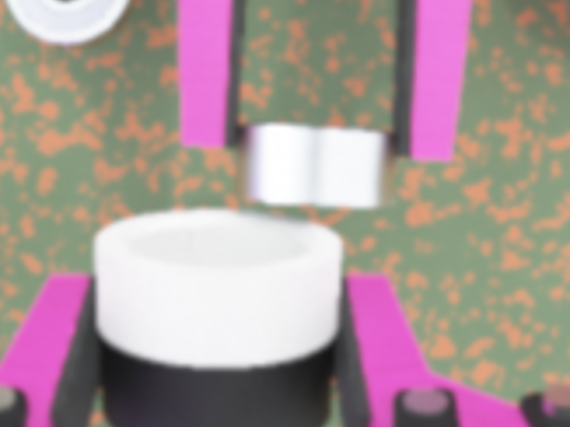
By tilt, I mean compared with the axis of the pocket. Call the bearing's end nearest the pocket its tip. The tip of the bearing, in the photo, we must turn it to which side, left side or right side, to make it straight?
right

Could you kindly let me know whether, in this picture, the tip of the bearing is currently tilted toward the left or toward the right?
The tip is tilted toward the left.

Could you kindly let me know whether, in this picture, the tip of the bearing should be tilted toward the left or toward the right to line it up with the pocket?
The tip should be tilted toward the right.

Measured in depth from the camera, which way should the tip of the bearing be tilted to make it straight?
Away from the camera

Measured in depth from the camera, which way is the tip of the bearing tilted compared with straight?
Toward the camera

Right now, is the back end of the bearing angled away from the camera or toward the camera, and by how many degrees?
Away from the camera, 10 degrees

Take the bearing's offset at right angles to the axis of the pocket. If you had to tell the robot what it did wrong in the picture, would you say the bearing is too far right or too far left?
I'd say it's too far right.

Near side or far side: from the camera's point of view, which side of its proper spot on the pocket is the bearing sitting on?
Far side
